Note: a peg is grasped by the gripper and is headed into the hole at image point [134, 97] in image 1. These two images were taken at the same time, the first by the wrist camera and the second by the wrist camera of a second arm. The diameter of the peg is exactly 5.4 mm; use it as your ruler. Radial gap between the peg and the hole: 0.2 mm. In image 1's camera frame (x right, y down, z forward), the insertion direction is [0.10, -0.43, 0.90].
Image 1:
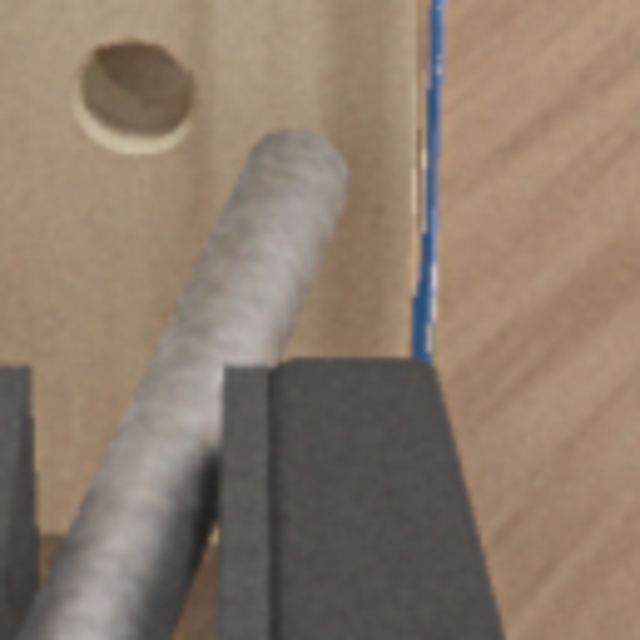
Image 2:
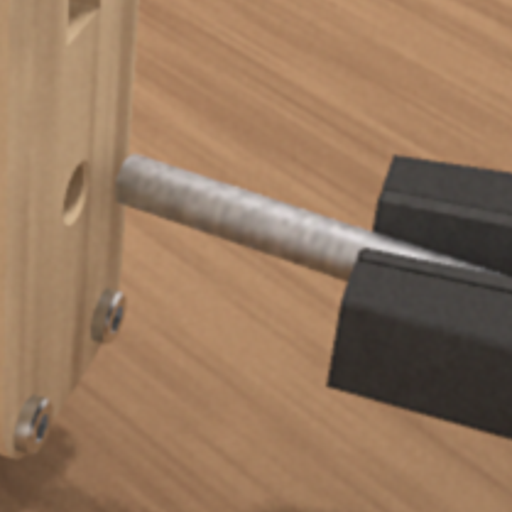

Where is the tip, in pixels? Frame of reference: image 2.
(127, 178)
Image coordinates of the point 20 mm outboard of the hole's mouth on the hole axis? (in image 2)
(268, 245)
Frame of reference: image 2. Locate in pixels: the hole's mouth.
(76, 193)
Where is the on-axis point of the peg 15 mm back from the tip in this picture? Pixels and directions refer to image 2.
(259, 223)
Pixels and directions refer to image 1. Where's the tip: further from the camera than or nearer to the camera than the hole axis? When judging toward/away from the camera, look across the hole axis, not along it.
Further
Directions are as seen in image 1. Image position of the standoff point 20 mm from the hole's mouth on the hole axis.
(68, 305)
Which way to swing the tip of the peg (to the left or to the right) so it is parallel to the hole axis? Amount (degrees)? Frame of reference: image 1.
Left, 6.6°
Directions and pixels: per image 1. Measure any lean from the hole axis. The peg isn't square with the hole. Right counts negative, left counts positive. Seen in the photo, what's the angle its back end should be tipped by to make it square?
-6.6°
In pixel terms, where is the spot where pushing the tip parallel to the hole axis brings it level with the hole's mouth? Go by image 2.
(108, 173)
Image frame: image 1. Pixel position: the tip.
(297, 176)
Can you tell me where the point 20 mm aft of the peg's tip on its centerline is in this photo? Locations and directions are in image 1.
(203, 390)
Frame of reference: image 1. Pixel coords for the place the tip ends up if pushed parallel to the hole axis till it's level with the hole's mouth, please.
(301, 156)
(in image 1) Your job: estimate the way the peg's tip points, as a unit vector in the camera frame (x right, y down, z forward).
[0.22, -0.41, 0.89]
